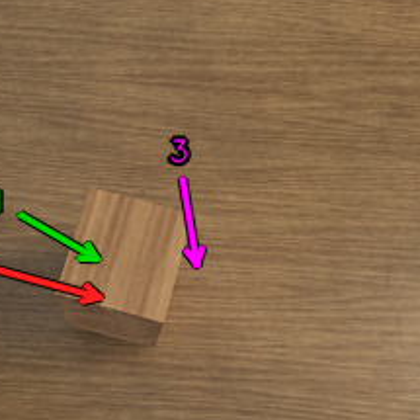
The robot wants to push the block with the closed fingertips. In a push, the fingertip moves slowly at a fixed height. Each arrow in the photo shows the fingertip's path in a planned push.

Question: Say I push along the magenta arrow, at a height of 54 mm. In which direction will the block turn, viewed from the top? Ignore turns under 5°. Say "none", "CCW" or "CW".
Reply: CW
